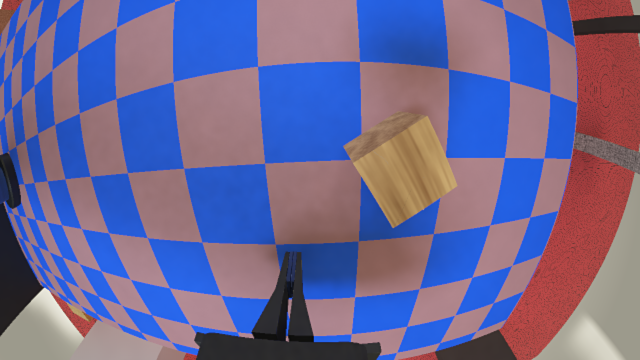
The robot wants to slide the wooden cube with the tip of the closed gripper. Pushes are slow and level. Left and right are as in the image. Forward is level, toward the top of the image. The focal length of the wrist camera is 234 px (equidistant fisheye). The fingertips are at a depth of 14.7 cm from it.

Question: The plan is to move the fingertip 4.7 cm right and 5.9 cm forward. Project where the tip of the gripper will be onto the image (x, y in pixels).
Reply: (374, 175)

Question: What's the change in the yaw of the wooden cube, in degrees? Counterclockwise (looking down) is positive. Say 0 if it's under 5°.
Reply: 0
